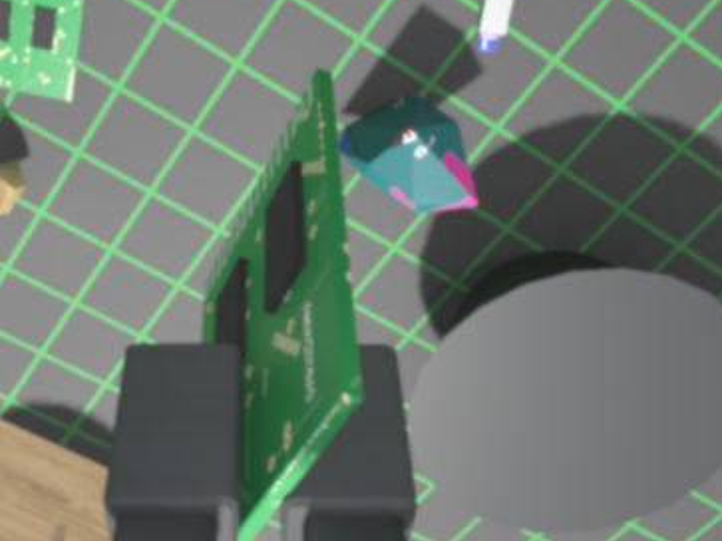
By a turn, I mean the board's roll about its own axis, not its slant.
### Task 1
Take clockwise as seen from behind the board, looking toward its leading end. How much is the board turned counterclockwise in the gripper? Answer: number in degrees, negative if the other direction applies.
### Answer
-22
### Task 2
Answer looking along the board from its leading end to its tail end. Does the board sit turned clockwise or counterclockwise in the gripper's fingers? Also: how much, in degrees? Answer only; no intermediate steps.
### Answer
Counterclockwise, 22°
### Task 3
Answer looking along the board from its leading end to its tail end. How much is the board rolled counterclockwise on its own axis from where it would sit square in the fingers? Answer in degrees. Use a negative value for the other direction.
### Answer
+22
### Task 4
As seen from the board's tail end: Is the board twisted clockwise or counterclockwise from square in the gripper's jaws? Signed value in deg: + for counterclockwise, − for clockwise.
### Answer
-22
